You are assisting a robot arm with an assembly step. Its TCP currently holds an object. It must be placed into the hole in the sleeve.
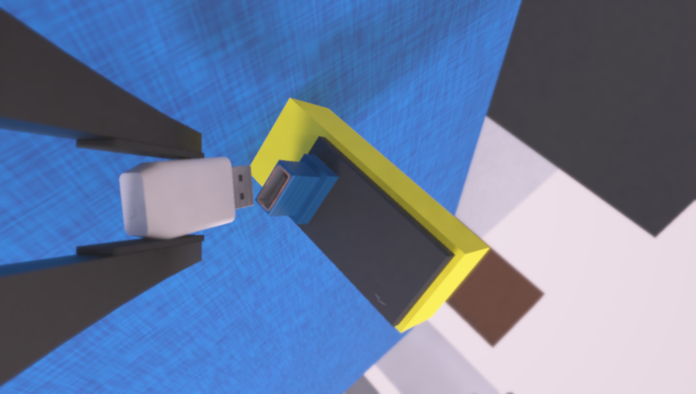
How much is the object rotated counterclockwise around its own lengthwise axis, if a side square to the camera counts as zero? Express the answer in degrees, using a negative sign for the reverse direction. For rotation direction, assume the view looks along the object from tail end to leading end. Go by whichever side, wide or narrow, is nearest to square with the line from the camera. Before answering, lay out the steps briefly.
Across its leading end, its midline runs from x=244, y=165 to x=248, y=205
Square to the camera, that would run from x=242, y=165 to x=250, y=205
So it's rolled about 7° clockwise
So: -7
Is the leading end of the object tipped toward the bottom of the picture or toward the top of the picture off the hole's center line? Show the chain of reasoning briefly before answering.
Leading end at x=246, y=185
30 mm back along its center line: x=173, y=197
If it were straight, that would be at x=160, y=182
The difference has a component of 15.0 px toward the bottom of the picture
At about 4.09 px/mm, that's 15.0 / 4.09 = 3.7 mm
Its tail end leans asin(3.7 / 30) = 7° that way, so its leading end points toward the top of the picture
So: up
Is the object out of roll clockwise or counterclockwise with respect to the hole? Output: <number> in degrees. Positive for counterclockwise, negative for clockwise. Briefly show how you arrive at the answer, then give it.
Across its leading end, its midline runs from x=244, y=165 to x=248, y=205
Matched to the hole, that would run from x=255, y=169 to x=237, y=200
So it's rolled about 39° counterclockwise
So: 39
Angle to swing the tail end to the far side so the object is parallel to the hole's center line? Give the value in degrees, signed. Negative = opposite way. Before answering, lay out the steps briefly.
Leading end at x=246, y=185
30 mm back along its center line: x=173, y=197
If it were straight, that would be at x=160, y=182
The difference has a component of 11.8 px to the near side
At about 2.66 px/mm, that's 11.8 / 2.66 = 4.4 mm
Its tail end leans asin(4.4 / 30) = 8° that way, so its leading end points to the far side
So: 8
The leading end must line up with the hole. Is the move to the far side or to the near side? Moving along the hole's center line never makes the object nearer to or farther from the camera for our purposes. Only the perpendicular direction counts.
near side
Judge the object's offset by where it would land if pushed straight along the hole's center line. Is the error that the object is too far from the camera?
Yes
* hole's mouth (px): x=273, y=188
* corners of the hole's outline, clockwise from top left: x=278, y=165, x=289, y=176, x=268, y=210, x=258, y=199
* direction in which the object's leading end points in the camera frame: [0.40, -0.12, 0.91]
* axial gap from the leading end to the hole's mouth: 3.2 mm
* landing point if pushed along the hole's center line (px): x=253, y=185
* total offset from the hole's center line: 7.7 mm
